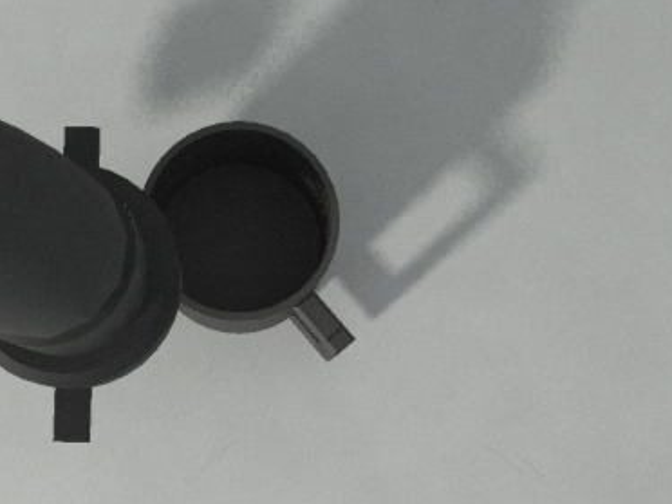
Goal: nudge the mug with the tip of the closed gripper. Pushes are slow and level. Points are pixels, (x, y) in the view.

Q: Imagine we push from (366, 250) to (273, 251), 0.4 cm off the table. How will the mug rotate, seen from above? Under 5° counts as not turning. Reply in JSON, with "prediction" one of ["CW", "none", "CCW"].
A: {"prediction": "none"}
